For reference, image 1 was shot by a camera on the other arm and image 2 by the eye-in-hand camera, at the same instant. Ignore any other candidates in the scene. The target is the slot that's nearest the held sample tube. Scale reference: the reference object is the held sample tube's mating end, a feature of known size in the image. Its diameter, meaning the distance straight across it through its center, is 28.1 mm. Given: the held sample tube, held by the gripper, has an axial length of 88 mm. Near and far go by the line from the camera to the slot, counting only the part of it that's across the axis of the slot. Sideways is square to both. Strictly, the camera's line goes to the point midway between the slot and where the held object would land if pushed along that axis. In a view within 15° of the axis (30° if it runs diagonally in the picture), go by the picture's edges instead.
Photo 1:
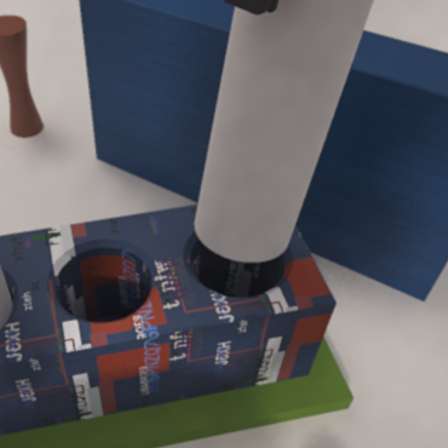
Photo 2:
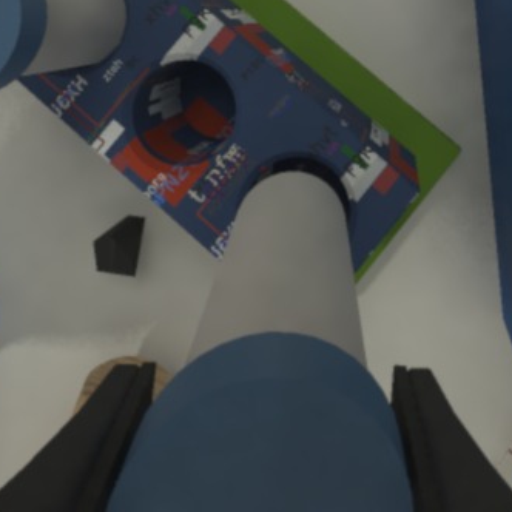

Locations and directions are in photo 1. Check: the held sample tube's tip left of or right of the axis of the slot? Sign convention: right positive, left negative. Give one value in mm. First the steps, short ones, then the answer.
Tip at (241, 232), slot at (237, 256)
Gap along the axis ≈ 10.1 mm
Pushed straight in, it lands at (237, 255)
Its miss has a component of 0.2 px left
Scale that way ≈ 3.27 px/mm
Offset = 0.2 / 3.27 = 0.1 mm
Answer: -0.1

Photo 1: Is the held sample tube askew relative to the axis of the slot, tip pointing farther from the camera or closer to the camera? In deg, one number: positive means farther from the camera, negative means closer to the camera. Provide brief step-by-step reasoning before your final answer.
Tip at (241, 232)
50 mm back along its center line: (285, 67)
If it were straight, that would be at (264, 76)
The difference has a component of 12.9 px farther from the camera
At about 2.32 px/mm, that's 12.9 / 2.32 = 5.6 mm
Its tail end leans asin(5.6 / 50) = 6° that way, so its tip points closer to the camera
Answer: -6

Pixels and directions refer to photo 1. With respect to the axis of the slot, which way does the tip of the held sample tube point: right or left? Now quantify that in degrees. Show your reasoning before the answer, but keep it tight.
Tip at (241, 232)
50 mm back along its center line: (285, 67)
If it were straight, that would be at (264, 76)
The difference has a component of 19.0 px right
At about 4.41 px/mm, that's 19.0 / 4.41 = 4.3 mm
Its tail end leans asin(4.3 / 50) = 5° that way, so its tip points left
Answer: 5° left

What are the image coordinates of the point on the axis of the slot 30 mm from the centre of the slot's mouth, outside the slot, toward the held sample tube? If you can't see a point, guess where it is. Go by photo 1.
(249, 180)

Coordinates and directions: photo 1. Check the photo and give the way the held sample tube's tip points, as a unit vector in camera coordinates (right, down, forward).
[-0.08, 0.69, 0.71]

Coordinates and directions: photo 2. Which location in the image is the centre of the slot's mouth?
(296, 213)

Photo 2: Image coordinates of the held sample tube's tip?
(290, 226)

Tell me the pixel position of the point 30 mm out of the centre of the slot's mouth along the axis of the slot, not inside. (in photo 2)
(273, 259)

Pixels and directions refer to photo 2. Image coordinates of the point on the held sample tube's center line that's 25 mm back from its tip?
(286, 271)

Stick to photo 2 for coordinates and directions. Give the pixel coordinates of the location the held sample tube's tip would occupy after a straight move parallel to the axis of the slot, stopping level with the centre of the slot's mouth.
(297, 213)

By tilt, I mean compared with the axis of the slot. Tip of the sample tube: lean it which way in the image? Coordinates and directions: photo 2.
Right
